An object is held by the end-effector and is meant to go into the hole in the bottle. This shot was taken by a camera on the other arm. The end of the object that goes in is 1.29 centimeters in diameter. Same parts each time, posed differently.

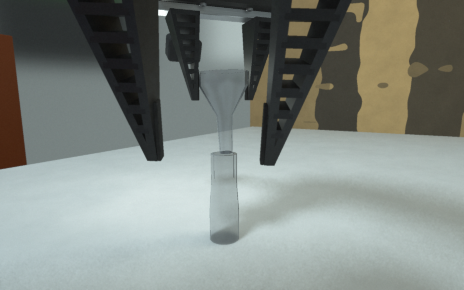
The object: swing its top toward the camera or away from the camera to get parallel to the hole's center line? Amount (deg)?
away, 0.9 degrees
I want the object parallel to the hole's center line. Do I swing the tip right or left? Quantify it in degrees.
left, 2.0 degrees
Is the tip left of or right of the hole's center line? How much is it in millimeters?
right, 1.9 mm

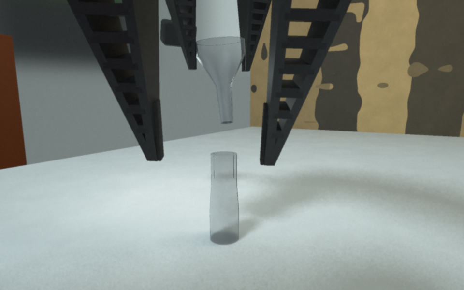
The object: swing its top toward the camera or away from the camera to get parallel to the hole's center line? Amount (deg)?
away, 2.0 degrees
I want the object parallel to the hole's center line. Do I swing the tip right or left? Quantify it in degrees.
left, 4.6 degrees
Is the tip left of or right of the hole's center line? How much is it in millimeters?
right, 2.6 mm

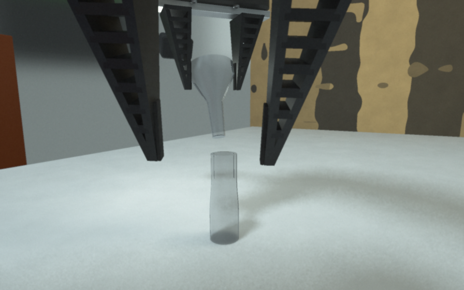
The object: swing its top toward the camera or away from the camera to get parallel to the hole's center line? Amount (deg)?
toward, 20.3 degrees
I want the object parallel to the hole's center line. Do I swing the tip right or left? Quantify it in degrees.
left, 5.9 degrees
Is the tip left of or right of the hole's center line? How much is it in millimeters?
left, 3.9 mm

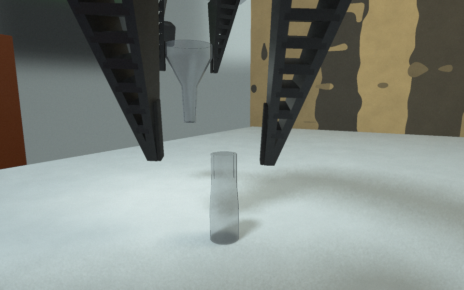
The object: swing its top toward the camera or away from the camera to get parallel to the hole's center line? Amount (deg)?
toward, 0.2 degrees
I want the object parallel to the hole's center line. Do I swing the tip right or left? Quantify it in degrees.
right, 0.7 degrees
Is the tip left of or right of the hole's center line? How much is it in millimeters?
left, 27.2 mm

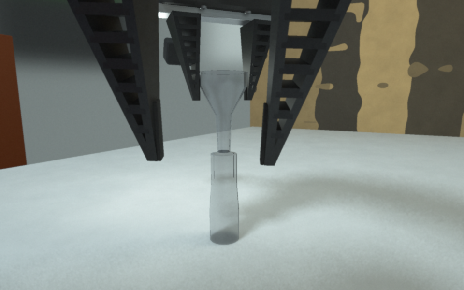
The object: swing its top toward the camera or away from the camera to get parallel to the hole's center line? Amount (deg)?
0.0 degrees
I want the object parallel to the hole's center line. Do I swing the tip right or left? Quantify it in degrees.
0.0 degrees
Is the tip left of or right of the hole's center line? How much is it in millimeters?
0.0 mm

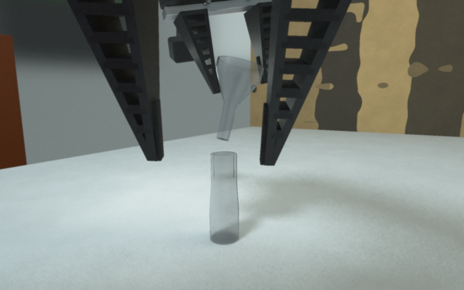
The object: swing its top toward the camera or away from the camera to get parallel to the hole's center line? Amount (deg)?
toward, 3.6 degrees
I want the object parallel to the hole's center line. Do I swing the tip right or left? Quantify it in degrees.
right, 13.9 degrees
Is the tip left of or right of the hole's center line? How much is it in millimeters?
left, 1.0 mm
